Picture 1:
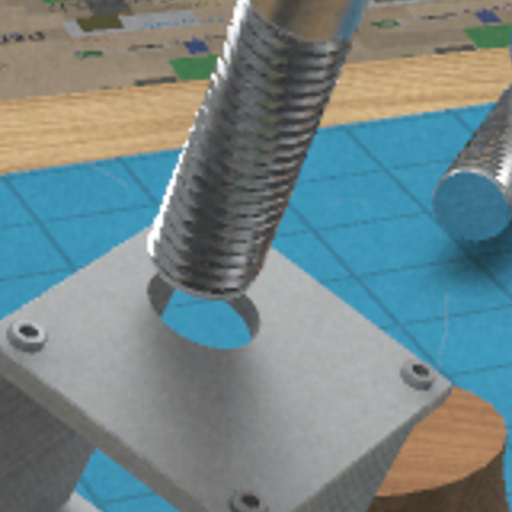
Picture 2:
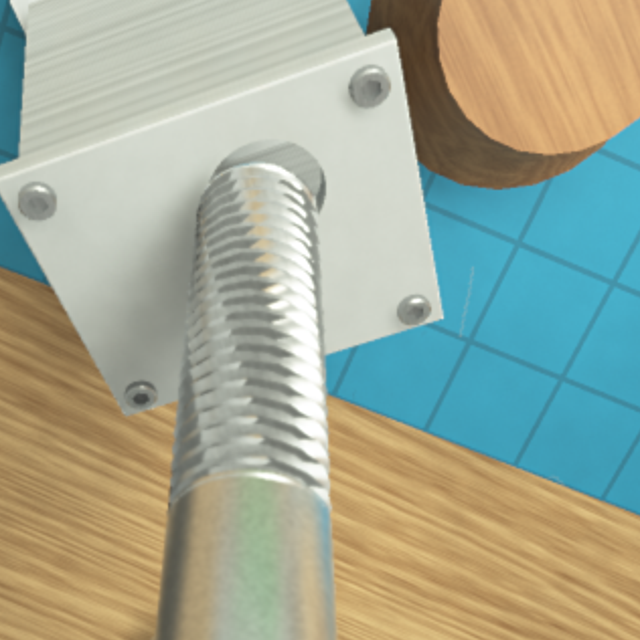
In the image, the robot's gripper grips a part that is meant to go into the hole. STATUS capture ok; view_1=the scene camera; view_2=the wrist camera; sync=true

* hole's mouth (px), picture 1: (204, 306)
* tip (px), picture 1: (202, 260)
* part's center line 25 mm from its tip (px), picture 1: (241, 162)
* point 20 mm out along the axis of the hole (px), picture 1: (246, 224)
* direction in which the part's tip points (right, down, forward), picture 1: [-0.39, 0.65, 0.65]
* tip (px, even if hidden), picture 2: (257, 213)
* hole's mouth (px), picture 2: (266, 195)
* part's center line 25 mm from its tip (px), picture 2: (254, 312)
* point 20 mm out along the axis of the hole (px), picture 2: (285, 263)
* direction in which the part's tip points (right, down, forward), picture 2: [0.03, -0.75, 0.66]
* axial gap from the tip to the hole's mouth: 9.5 mm
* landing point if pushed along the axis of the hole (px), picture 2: (249, 183)
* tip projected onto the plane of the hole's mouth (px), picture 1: (182, 299)

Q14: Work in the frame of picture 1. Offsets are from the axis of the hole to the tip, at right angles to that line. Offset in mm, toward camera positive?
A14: 0.9 mm

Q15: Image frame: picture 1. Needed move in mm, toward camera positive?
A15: -0.9 mm

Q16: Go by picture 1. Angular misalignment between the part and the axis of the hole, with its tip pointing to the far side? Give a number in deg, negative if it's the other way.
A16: +8

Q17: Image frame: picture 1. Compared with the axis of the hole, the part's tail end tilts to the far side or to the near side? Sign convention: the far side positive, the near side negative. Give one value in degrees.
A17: -8

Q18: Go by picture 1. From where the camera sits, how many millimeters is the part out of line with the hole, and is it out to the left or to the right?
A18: 3.8 mm, to the left

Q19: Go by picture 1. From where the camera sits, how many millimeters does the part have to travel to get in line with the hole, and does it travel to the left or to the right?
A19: 3.8 mm, to the right
